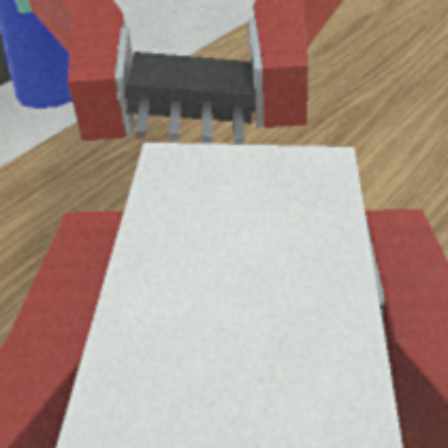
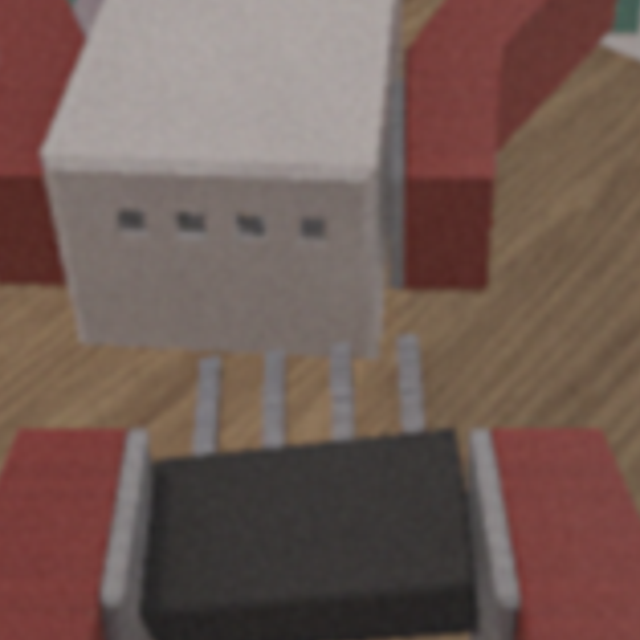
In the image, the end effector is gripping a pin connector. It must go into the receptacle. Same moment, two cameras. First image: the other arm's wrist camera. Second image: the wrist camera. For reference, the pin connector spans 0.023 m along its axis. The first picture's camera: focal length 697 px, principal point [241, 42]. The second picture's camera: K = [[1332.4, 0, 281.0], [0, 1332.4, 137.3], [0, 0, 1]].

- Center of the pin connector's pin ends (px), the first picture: [190, 138]
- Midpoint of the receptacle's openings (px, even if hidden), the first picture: [242, 179]
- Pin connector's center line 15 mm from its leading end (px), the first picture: [191, 90]
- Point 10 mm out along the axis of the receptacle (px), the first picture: [245, 136]
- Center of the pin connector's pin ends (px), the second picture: [309, 352]
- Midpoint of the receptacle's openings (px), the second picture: [220, 226]
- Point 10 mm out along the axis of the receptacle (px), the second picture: [200, 312]
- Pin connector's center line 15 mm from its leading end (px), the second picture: [309, 522]
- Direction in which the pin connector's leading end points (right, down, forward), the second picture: [0.01, -0.65, 0.76]
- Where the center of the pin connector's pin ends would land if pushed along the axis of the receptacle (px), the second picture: [323, 247]
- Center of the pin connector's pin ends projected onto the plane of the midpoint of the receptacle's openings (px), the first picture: [181, 188]
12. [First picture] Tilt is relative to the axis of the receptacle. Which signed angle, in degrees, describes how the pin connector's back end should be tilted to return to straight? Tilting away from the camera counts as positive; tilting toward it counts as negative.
-3°
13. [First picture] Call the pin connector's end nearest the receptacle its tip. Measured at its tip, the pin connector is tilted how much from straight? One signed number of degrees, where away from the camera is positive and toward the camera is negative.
-3°
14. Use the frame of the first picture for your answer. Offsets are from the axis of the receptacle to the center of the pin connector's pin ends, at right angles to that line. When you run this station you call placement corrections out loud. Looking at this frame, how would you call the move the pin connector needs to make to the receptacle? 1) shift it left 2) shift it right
2
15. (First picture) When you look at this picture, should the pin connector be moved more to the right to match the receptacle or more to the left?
right
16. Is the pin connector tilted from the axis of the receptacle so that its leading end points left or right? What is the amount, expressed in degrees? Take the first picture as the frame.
6 deg right
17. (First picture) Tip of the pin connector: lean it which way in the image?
Left
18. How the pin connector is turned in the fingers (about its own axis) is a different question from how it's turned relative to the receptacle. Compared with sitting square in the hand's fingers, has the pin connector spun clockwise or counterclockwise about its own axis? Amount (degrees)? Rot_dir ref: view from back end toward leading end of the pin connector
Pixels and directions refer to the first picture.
10 deg counterclockwise
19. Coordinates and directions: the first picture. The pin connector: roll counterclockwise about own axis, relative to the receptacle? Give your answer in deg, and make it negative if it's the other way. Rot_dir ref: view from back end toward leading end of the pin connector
8
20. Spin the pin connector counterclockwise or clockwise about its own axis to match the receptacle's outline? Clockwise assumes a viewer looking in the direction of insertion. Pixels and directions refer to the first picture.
Clockwise
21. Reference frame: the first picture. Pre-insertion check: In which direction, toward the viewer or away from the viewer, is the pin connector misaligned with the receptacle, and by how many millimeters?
Away from the viewer, 3.0 mm
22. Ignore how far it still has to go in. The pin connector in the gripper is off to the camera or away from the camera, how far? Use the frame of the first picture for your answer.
Away from the camera, 3.0 mm.
